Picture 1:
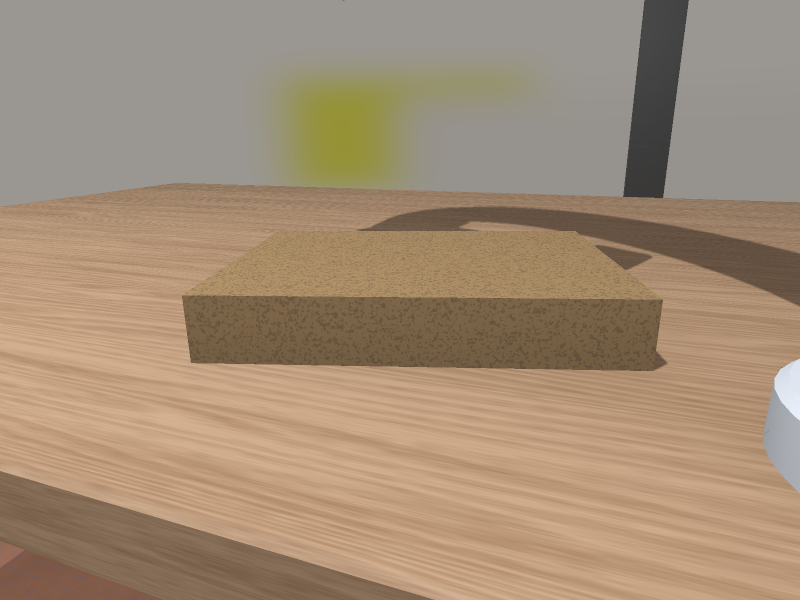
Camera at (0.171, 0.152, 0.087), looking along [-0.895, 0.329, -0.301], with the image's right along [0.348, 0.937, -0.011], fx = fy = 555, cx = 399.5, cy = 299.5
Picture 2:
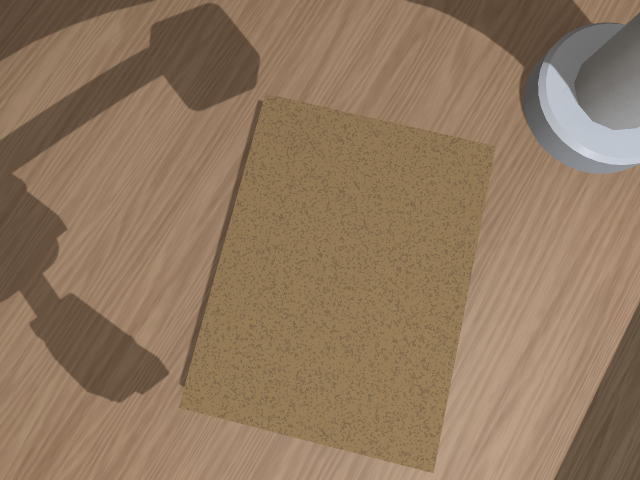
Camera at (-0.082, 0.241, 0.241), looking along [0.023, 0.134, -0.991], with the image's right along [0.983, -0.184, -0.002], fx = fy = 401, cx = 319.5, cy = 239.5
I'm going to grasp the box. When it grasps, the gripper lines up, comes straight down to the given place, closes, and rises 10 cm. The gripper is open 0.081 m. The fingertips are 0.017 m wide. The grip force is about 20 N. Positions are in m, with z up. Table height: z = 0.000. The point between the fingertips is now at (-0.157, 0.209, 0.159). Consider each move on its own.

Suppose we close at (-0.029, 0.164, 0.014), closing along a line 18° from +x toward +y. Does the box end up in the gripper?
No

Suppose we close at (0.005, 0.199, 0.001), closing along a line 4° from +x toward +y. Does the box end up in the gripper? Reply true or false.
false
